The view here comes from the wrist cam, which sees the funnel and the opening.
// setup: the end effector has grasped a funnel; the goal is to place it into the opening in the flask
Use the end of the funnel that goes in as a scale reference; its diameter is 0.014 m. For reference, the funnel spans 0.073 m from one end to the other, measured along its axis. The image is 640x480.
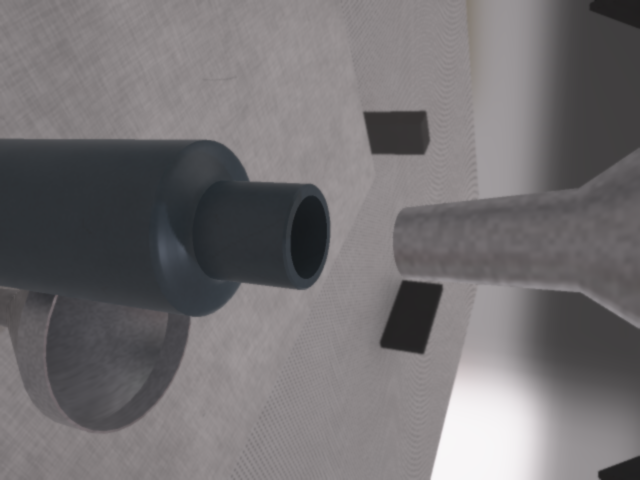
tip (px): (407, 242)
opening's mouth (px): (309, 237)
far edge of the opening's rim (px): (326, 238)
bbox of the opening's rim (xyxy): [290, 195, 326, 278]
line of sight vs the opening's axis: 65°
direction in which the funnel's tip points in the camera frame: [-0.85, 0.02, 0.52]
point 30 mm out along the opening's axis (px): (481, 251)
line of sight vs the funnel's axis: 67°
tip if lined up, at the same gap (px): (415, 245)
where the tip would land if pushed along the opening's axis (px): (297, 234)
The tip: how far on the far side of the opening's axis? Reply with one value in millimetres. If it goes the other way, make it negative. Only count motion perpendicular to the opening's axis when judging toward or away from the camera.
-4.9
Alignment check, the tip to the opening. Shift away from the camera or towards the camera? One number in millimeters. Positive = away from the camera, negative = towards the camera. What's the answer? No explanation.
4.9
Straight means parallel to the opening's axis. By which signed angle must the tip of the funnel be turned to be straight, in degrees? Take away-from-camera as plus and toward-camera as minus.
-7°
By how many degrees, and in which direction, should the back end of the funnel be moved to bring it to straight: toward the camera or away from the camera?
7°, away from the camera
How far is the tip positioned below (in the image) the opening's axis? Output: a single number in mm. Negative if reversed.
-0.4
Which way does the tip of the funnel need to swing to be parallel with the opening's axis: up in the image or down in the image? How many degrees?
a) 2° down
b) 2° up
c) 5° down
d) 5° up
d
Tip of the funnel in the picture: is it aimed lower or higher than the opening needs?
lower
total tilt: 9°
